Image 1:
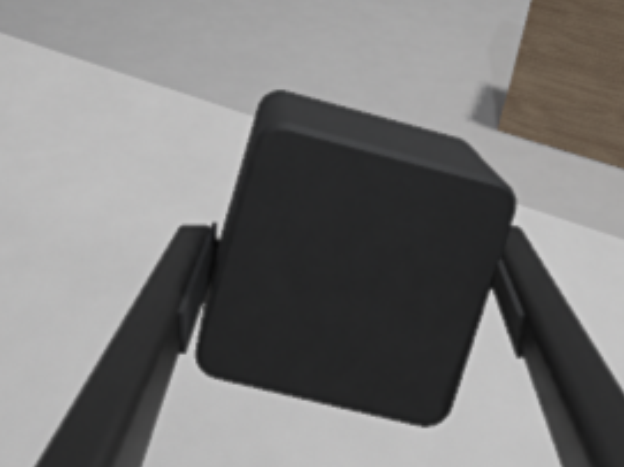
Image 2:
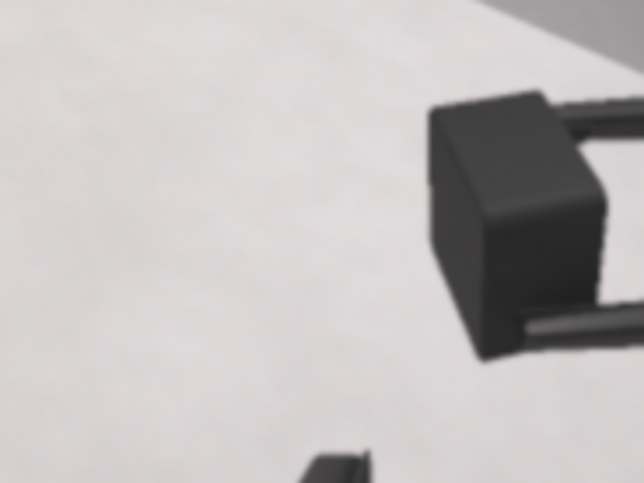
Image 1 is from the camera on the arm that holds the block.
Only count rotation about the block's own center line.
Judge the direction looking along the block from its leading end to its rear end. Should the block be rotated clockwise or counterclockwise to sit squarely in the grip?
Clockwise
